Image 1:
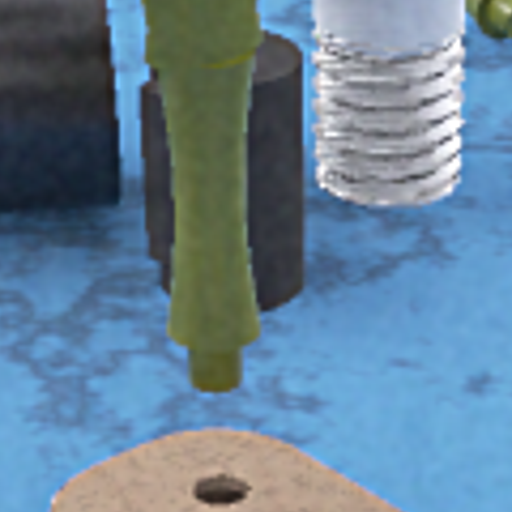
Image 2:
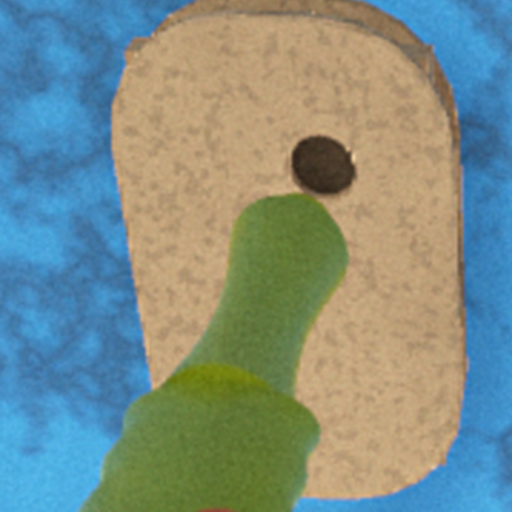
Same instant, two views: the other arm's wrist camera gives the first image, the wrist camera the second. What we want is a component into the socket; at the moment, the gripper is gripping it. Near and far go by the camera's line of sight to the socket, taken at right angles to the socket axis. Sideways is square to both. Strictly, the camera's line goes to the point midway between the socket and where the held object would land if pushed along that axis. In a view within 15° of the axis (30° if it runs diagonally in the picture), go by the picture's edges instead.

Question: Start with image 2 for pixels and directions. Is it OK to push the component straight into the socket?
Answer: Yes. It's lined up and straight, so guide it straight in.
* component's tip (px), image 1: (216, 380)
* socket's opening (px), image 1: (220, 489)
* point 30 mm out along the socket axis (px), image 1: (210, 216)
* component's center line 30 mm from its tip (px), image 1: (205, 88)
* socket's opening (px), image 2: (321, 169)
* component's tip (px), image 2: (300, 223)
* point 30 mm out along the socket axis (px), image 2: (264, 319)
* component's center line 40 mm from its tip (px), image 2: (203, 478)
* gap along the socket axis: 1.25 cm
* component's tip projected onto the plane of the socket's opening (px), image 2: (321, 168)
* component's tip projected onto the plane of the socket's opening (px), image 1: (220, 488)
